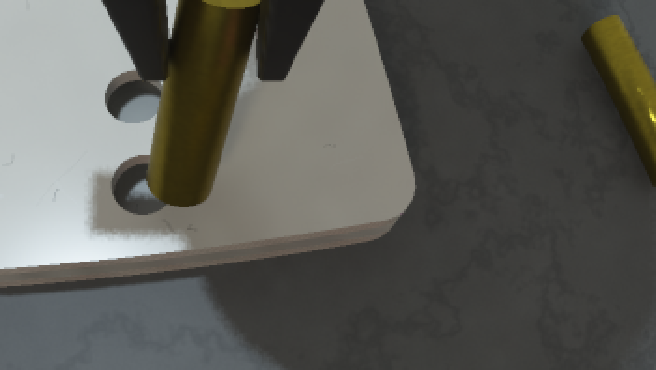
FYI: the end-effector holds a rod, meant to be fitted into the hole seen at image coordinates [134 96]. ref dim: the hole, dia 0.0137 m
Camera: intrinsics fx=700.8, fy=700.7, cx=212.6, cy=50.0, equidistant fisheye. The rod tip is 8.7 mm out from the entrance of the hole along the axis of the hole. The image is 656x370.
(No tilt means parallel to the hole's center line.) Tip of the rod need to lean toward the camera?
No

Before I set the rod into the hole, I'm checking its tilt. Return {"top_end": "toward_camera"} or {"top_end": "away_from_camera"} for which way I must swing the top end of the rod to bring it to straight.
{"top_end": "toward_camera"}

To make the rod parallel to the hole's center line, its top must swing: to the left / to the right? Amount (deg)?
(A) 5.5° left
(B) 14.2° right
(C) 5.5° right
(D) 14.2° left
D

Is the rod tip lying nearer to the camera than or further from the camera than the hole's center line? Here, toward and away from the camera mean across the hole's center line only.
Nearer

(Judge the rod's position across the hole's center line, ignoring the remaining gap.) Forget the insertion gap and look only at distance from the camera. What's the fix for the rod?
Move it away from the camera.

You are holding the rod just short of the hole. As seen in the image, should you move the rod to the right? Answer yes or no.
No

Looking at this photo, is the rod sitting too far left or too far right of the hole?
It's sitting too far right.
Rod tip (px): (179, 181)
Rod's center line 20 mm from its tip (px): (195, 108)
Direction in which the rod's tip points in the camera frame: [-0.18, 0.78, 0.60]
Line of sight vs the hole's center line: 28.2°
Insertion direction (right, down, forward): [0.00, 0.52, 0.85]
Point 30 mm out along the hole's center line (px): (119, 23)
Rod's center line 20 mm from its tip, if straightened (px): (174, 140)
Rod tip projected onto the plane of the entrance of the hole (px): (181, 195)
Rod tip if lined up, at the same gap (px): (130, 77)
